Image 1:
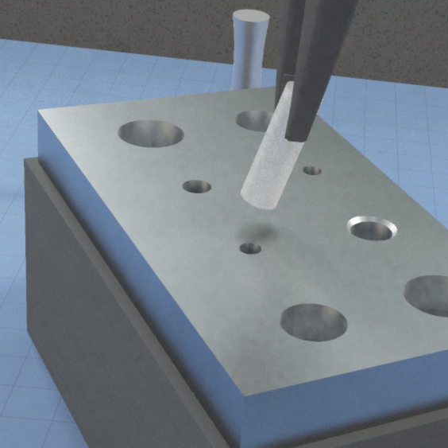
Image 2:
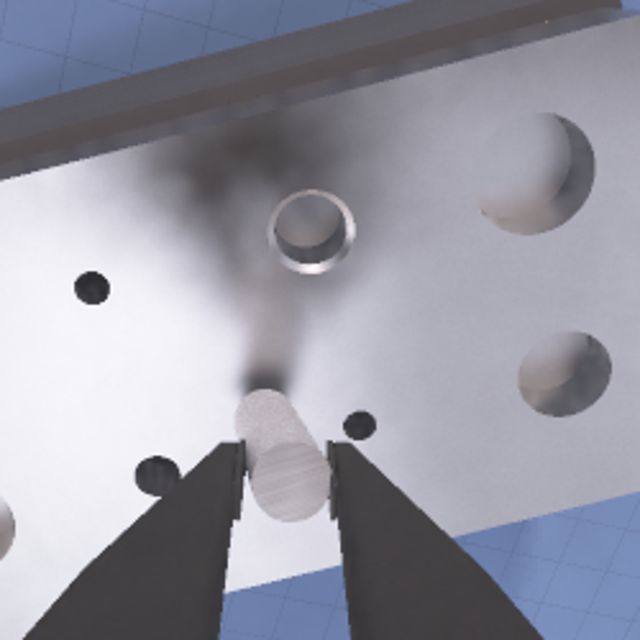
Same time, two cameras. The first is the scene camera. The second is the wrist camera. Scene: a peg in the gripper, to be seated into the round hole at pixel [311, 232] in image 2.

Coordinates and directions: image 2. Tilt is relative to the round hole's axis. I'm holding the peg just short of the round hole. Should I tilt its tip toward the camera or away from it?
Toward the camera.
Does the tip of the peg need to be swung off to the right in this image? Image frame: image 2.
Yes.
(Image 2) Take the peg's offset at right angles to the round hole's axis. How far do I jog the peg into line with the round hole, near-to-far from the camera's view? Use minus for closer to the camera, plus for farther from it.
-38.4 mm
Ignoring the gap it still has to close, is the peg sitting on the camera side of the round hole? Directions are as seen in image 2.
No
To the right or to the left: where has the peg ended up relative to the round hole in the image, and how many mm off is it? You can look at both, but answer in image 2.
To the left, 16.1 mm
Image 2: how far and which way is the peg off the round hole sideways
16.1 mm left
